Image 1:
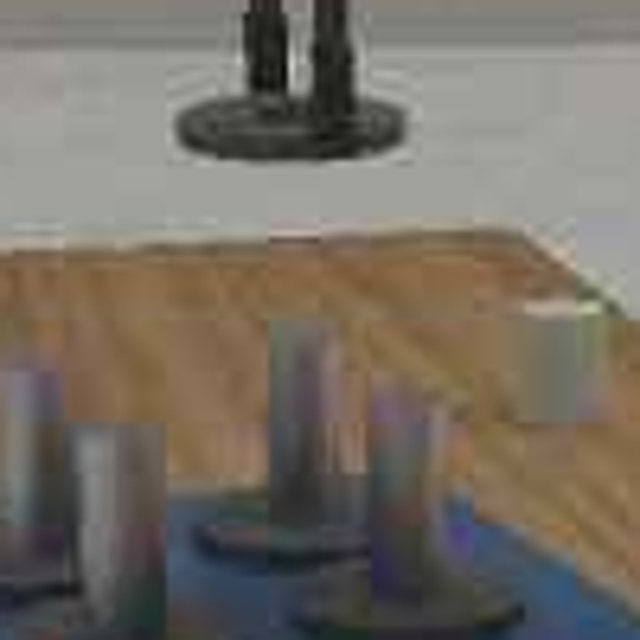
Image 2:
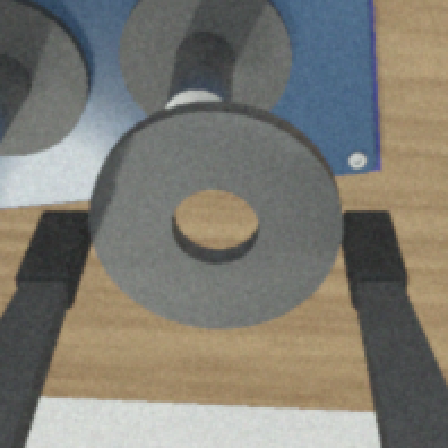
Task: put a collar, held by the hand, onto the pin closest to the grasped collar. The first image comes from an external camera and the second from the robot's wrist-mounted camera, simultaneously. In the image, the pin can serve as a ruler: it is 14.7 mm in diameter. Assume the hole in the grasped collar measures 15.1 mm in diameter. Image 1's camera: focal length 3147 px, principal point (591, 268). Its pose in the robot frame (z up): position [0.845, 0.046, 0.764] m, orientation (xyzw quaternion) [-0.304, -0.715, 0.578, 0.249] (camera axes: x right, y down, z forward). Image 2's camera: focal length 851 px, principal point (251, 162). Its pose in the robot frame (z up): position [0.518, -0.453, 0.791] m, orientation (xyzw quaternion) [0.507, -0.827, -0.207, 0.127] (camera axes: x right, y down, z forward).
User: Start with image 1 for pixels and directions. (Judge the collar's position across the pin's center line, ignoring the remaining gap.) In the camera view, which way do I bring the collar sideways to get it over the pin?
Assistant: To the right
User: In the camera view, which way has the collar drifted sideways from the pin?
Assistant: To the left
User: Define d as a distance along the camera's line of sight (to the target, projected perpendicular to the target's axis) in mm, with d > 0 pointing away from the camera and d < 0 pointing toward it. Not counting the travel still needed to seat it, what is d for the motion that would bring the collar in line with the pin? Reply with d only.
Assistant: -5.5
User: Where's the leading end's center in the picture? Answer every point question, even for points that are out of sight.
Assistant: (291, 139)
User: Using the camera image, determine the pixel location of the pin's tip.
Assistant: (301, 336)
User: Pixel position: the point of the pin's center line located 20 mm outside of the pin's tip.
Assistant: (299, 235)
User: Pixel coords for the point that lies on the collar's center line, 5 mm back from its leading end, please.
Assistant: (291, 114)
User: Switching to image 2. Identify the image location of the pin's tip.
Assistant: (197, 121)
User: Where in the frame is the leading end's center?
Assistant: (217, 213)
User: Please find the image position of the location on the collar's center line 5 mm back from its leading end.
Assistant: (215, 228)
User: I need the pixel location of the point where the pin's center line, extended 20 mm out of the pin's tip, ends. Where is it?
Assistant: (191, 165)
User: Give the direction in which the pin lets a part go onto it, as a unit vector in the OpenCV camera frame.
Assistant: [0.00, -0.47, 0.88]
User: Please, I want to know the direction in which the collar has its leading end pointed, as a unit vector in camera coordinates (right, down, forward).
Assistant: [0.04, -0.46, 0.89]
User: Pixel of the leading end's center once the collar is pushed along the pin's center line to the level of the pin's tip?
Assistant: (223, 121)
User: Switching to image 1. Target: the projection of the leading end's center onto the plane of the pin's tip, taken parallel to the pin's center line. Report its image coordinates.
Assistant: (294, 330)
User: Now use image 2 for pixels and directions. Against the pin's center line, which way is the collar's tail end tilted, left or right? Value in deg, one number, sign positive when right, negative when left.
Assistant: -2
